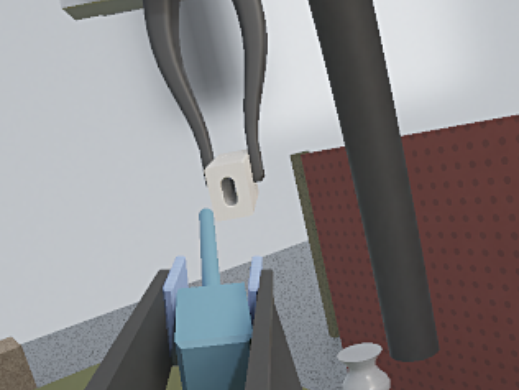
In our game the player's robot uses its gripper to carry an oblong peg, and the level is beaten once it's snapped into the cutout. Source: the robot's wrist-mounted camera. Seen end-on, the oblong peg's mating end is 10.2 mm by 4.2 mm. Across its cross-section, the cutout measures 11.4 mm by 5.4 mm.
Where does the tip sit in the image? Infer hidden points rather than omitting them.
(207, 224)
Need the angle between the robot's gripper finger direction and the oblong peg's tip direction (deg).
9°
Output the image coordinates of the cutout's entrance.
(229, 192)
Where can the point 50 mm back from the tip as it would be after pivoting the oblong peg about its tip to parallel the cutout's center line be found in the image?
(175, 280)
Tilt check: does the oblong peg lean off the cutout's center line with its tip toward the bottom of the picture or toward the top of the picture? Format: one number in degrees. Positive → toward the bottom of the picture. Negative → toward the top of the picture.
-10
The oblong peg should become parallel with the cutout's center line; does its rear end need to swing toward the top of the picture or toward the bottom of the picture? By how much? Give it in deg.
up, 10°
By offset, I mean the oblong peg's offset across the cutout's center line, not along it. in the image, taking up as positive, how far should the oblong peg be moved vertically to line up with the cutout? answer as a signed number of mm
-2 mm
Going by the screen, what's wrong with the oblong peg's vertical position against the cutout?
It's high
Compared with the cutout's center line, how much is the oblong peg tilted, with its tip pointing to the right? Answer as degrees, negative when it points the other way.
-9
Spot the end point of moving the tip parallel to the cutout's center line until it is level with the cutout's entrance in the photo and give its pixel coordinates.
(228, 187)
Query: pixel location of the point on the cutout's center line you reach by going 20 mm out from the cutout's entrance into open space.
(223, 202)
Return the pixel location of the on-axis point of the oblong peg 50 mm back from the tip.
(214, 318)
